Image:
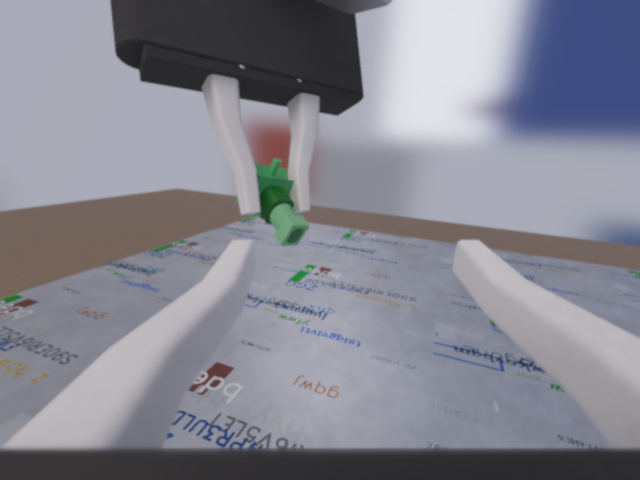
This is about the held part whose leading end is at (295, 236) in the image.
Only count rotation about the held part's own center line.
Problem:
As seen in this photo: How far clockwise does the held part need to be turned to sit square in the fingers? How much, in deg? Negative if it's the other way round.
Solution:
-9
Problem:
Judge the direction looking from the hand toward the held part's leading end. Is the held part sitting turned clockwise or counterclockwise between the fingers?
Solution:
Counterclockwise
